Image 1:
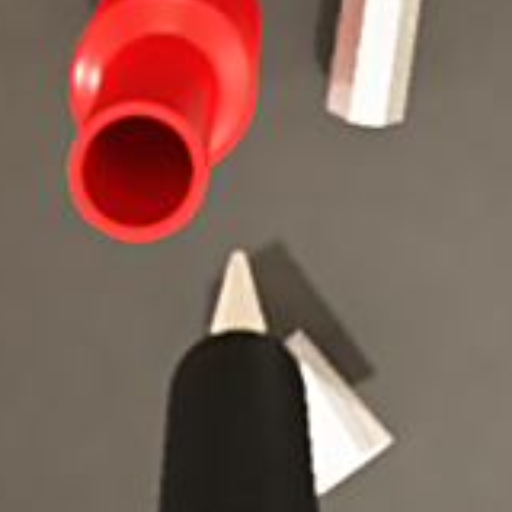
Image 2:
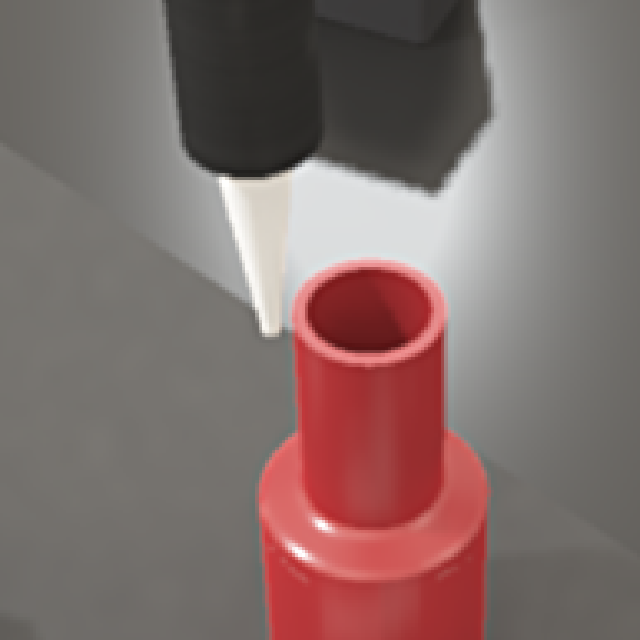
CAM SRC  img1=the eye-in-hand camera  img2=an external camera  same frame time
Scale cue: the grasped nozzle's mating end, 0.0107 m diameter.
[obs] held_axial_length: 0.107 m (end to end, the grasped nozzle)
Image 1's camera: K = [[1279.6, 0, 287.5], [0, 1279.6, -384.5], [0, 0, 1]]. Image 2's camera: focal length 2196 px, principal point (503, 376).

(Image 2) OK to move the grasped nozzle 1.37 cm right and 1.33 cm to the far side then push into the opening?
No. Swing the grasped nozzle's back end 2 degrees to the far side, pivoting on its tip. Then make that move, and slide it straight in.
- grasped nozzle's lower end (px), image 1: (238, 258)
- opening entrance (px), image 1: (137, 171)
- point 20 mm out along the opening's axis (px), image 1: (120, 230)
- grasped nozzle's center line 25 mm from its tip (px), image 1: (238, 352)
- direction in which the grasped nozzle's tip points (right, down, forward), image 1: [-0.04, 0.00, 1.00]
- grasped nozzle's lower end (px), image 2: (271, 329)
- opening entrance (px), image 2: (369, 310)
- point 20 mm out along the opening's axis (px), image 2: (366, 203)
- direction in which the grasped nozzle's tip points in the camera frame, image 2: [-0.01, 0.68, 0.73]
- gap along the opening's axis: 0.96 cm
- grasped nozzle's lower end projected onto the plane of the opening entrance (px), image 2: (275, 380)
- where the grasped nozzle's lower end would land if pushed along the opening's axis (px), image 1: (240, 228)
